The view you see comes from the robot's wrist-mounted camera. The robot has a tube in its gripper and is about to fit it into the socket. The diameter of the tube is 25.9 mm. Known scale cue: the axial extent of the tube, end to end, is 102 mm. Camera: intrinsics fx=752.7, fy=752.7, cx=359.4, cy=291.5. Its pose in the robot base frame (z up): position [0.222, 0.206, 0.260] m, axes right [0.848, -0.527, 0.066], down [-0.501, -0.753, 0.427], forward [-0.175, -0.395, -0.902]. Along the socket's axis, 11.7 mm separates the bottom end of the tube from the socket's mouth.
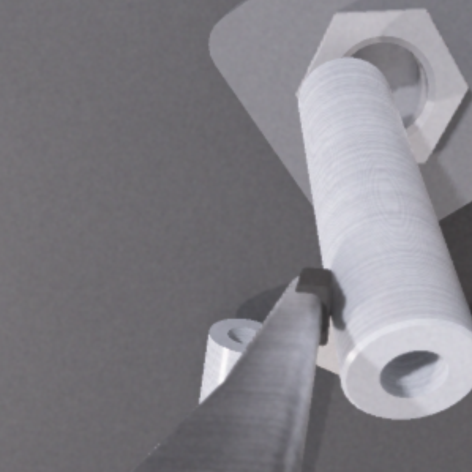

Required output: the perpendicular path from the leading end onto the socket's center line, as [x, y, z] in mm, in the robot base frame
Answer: [10.2, -5.7, 0.0]

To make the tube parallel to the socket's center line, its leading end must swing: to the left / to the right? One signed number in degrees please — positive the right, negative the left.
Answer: 4.1

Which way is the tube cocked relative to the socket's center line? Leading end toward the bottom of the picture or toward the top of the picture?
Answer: Up

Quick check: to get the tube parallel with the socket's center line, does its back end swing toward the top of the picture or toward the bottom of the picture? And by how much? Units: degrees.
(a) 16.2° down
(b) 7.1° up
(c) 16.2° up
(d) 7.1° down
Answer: c

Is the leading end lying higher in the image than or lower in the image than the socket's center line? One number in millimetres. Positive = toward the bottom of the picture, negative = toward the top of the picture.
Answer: 0.6

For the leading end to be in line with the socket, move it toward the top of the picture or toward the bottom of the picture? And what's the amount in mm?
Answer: 0.6 mm up

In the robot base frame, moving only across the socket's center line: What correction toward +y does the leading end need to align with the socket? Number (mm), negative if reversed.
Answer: -5.7

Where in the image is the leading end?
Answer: [345, 102]

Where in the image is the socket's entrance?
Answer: [383, 91]

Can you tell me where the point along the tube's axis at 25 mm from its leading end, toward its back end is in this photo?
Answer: [357, 149]

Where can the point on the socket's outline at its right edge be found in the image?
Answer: [429, 91]

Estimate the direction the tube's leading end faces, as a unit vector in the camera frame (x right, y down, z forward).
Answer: [-0.13, -0.66, 0.74]

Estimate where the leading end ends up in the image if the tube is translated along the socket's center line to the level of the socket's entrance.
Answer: [343, 94]

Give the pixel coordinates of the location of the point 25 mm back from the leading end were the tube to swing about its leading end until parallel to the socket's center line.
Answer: [350, 122]

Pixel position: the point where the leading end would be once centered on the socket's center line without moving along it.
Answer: [387, 99]
